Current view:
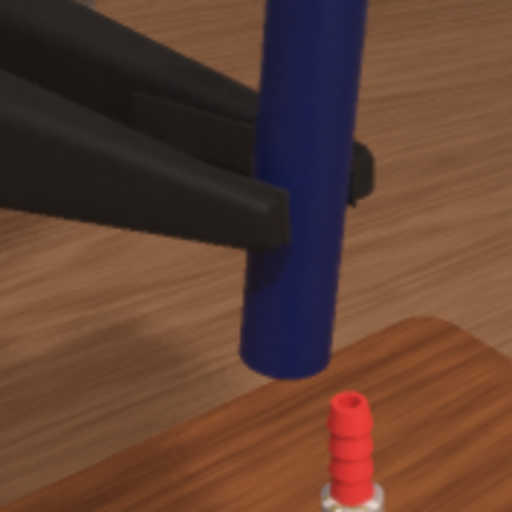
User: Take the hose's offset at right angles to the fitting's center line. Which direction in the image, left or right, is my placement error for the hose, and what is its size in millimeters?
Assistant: Left, 8 mm
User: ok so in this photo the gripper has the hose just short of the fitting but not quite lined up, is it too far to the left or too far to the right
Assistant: too far to the left
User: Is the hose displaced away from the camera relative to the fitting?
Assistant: Yes
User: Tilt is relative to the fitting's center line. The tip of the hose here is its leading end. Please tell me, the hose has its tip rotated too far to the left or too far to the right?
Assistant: Too far to the left.
